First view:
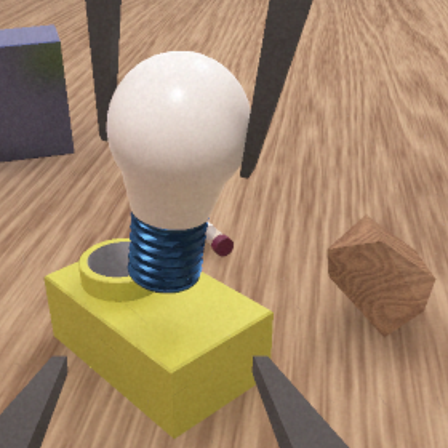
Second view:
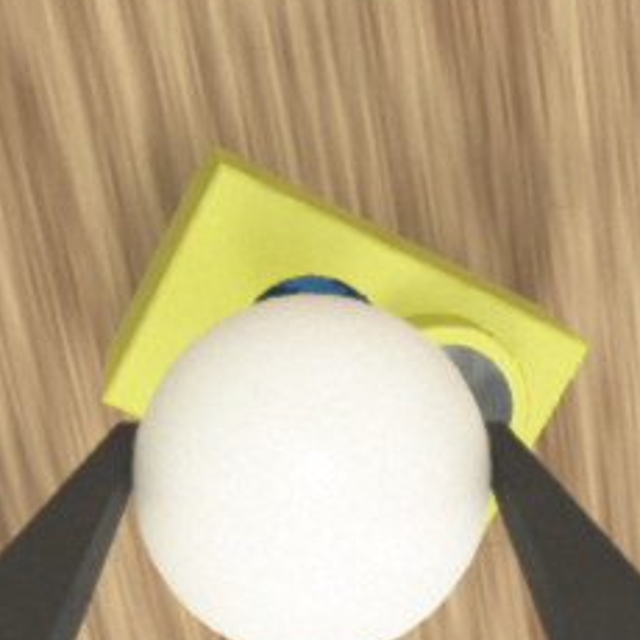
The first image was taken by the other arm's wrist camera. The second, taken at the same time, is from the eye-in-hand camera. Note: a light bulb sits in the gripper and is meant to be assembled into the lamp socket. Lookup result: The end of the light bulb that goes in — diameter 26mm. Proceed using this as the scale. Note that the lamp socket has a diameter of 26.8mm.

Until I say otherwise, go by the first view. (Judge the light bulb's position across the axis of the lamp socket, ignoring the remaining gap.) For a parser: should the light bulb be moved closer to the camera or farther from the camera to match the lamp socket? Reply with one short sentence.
It should be moved farther from the camera.
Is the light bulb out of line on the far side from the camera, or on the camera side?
On the camera side, 26.0 mm.
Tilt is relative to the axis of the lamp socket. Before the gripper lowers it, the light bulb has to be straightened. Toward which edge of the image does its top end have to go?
Left
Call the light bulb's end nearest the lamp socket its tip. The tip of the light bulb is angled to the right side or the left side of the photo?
It is angled to the left side.
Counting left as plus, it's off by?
-15.1 mm
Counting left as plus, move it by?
15.1 mm
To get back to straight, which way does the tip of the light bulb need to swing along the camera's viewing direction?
Toward the camera
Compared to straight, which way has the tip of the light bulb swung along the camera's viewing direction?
Away from the camera
